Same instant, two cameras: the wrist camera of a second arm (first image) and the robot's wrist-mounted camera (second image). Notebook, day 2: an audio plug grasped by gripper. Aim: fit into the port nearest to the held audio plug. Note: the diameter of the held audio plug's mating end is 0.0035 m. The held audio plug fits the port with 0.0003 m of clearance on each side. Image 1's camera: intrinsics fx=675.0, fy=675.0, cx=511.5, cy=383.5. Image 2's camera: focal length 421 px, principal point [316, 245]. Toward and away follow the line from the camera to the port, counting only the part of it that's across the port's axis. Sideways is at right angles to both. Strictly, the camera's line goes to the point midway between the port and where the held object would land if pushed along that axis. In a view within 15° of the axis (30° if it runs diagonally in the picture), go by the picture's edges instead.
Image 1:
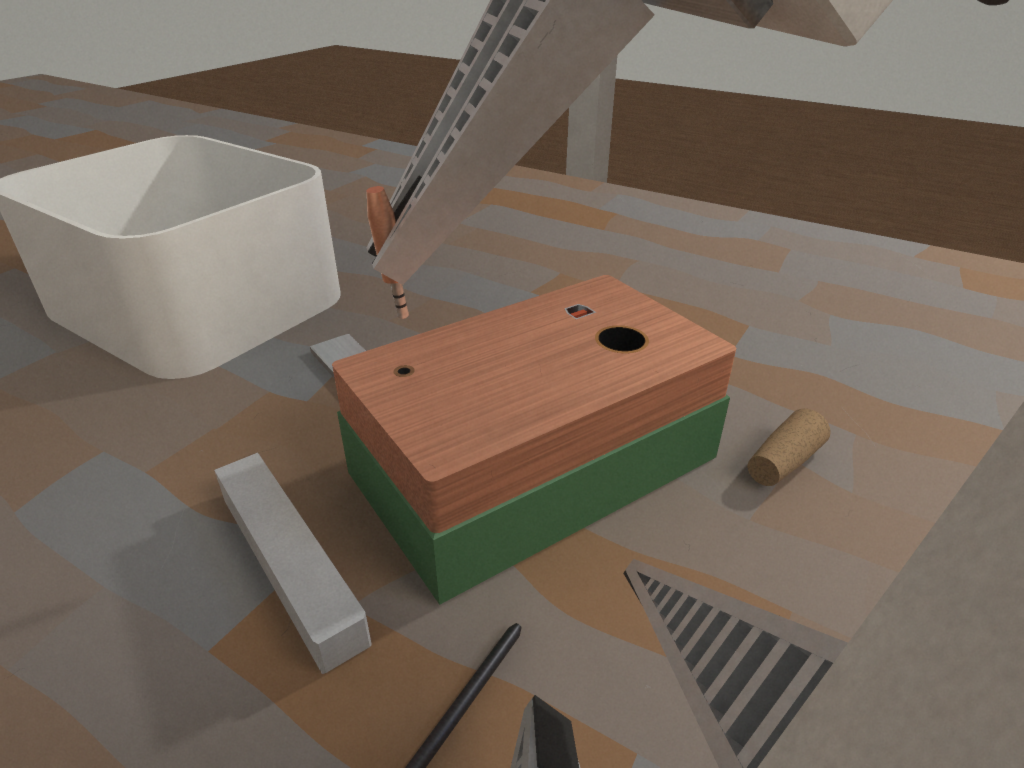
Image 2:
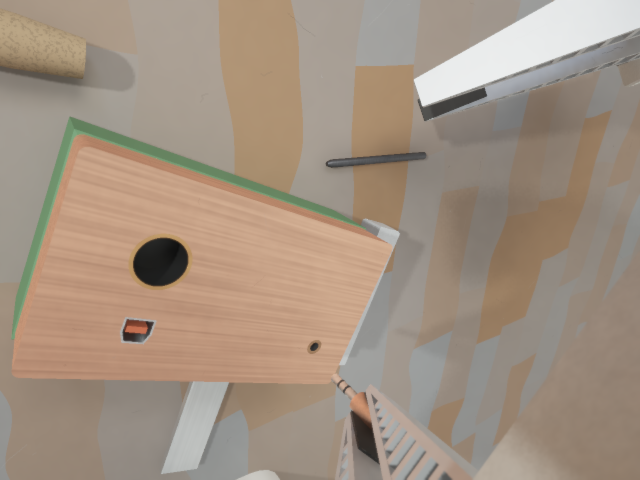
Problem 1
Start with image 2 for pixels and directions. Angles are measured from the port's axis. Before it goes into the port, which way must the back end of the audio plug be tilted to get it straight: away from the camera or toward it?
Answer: The back end must be tilted 5.4° toward the camera.

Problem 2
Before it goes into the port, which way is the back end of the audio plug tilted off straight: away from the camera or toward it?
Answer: The back end is tilted 5.4° away from the camera.

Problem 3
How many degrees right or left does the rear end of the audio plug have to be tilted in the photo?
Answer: 2.7° left.

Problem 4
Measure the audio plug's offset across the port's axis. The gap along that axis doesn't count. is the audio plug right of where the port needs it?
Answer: no

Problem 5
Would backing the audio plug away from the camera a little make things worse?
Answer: No

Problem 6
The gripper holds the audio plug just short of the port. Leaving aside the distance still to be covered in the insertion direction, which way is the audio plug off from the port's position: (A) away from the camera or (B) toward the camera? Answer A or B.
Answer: B

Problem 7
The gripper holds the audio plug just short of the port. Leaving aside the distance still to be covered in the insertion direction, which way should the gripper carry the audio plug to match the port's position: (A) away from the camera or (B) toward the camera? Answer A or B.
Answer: A
